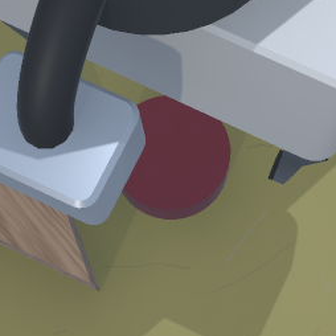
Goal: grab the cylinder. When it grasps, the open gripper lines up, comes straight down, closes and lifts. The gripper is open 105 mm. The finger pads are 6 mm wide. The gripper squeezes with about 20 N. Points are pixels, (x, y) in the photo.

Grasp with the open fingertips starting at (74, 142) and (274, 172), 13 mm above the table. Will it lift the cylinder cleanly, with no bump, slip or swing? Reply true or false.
true
